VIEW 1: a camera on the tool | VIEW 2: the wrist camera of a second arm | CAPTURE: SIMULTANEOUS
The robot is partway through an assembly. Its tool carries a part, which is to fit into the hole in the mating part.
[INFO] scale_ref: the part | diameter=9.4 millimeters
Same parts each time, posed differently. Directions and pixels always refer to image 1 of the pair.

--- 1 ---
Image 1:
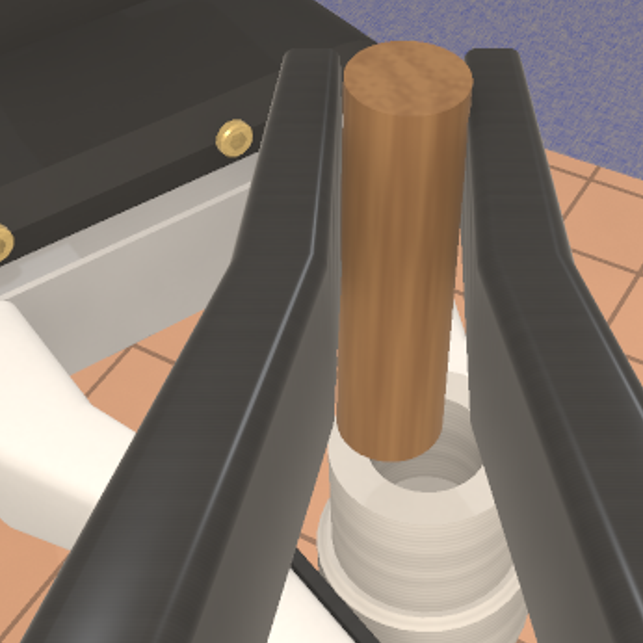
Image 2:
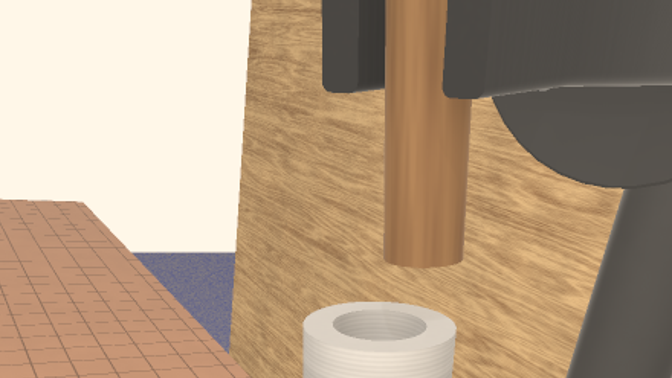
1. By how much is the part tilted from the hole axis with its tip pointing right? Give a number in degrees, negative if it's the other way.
-2
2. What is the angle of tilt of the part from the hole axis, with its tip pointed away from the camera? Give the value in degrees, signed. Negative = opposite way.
0
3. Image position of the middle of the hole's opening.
(427, 442)

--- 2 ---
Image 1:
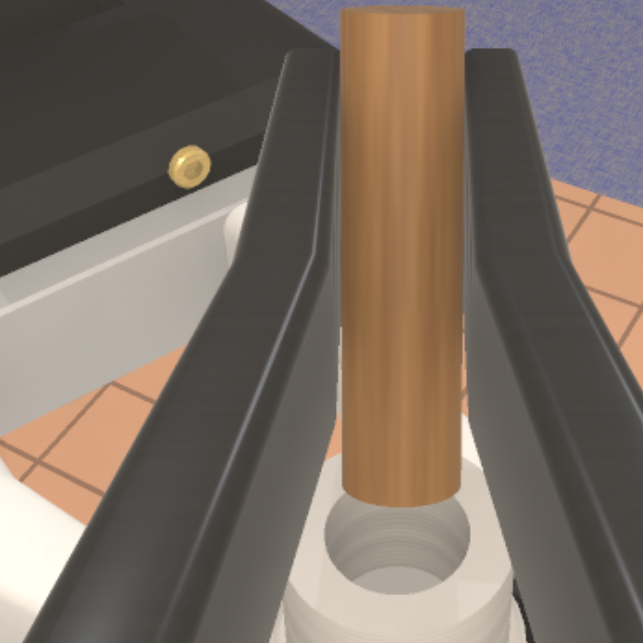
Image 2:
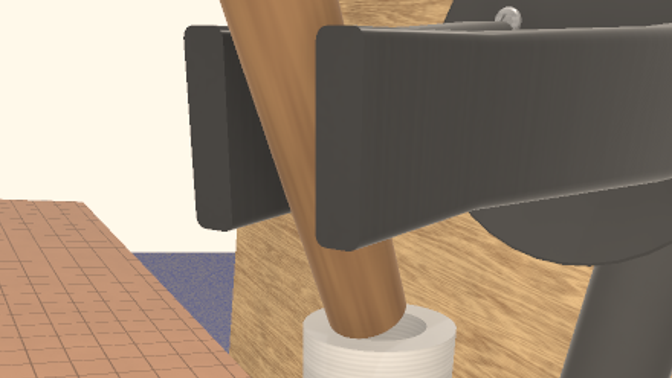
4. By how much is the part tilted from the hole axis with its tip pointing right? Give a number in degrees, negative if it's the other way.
0
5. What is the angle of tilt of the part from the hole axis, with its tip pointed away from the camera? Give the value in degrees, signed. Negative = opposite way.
-28
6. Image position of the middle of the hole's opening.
(397, 532)

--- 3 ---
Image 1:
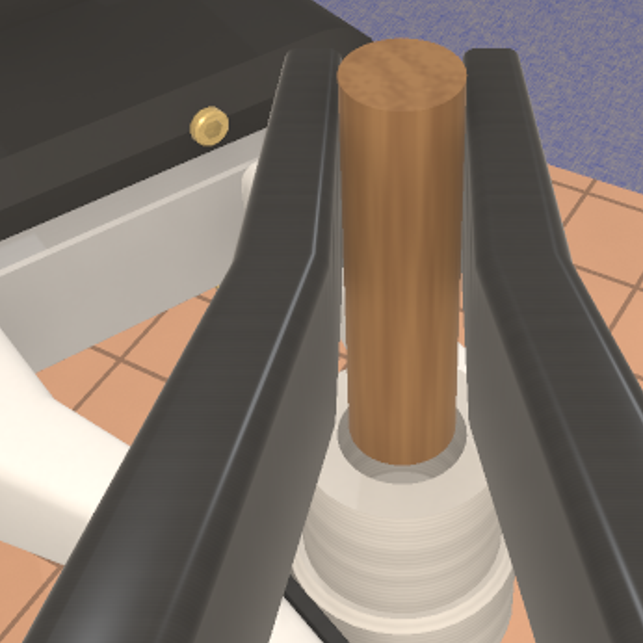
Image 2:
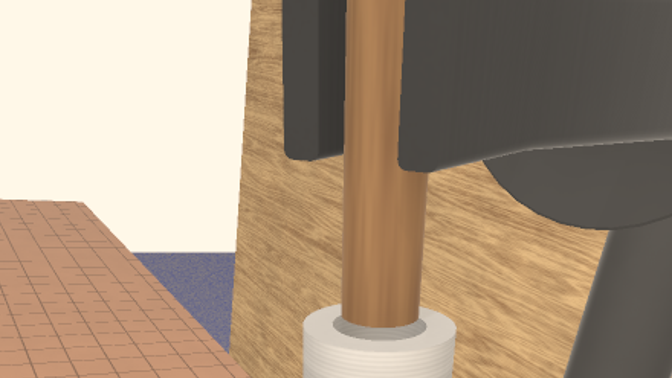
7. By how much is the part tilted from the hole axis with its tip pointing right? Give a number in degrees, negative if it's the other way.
0
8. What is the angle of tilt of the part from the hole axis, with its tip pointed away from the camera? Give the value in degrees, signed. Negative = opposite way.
0
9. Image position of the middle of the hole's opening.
(402, 432)

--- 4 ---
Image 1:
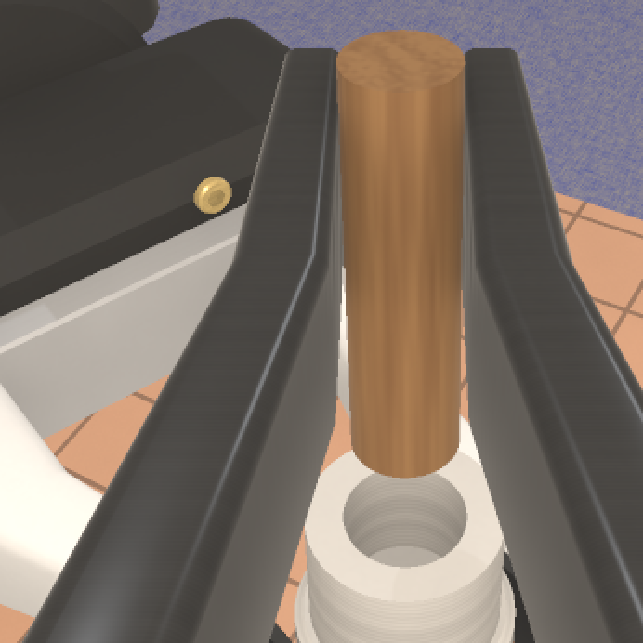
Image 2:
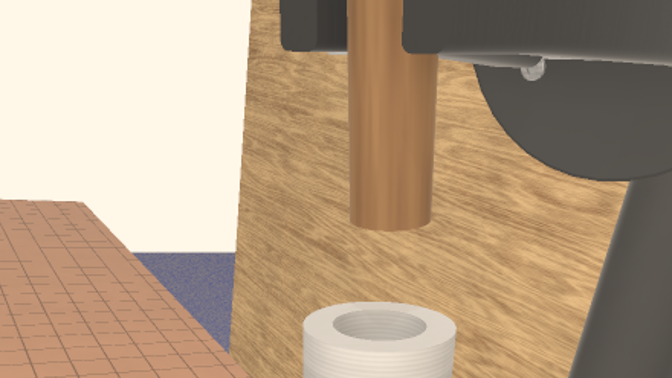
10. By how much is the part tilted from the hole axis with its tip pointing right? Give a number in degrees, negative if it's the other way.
1
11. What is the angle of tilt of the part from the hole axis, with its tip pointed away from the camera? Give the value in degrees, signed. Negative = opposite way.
-5
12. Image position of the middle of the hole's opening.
(405, 515)

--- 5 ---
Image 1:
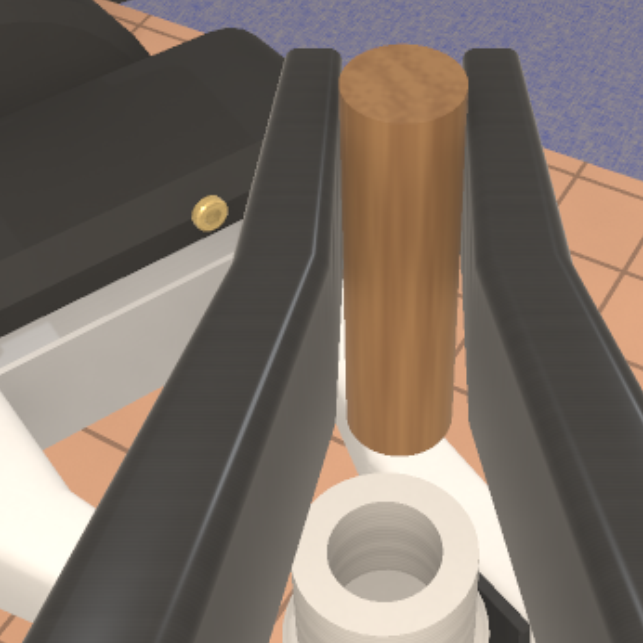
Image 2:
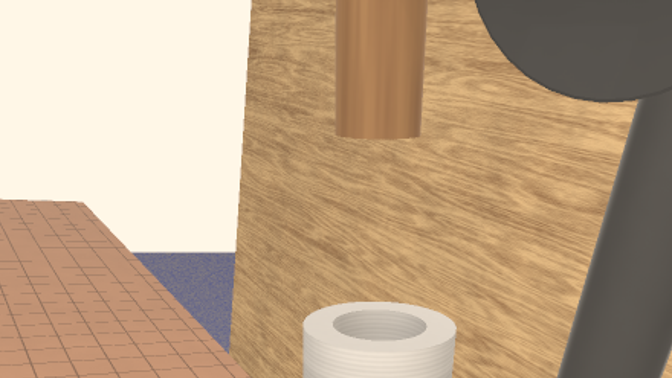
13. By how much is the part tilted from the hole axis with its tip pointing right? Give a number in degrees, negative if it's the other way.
-1
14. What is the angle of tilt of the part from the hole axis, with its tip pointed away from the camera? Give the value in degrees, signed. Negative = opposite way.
0
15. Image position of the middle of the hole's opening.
(384, 550)

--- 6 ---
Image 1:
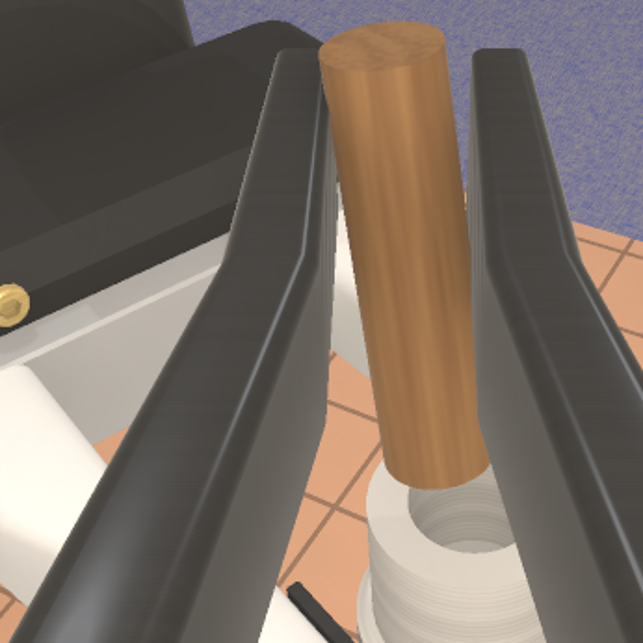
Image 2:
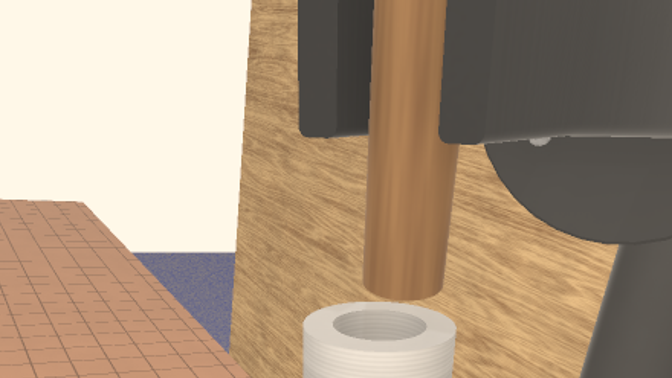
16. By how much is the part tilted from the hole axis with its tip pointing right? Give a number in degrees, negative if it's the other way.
6
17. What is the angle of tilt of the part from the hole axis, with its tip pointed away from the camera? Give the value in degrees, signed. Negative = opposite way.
-9
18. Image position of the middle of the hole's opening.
(473, 500)
